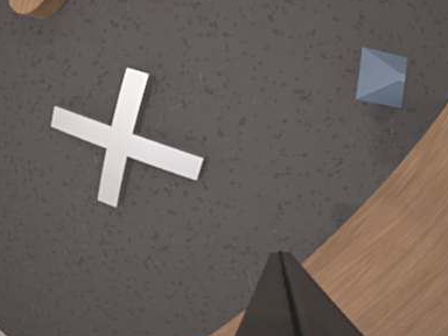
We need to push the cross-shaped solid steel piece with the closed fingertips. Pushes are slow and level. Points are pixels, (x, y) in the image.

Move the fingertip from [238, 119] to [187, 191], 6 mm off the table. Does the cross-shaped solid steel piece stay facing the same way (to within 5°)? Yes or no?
No

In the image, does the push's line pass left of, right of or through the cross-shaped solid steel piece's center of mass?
Right of it

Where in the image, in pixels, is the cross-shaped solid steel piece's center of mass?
[121, 140]

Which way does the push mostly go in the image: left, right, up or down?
down
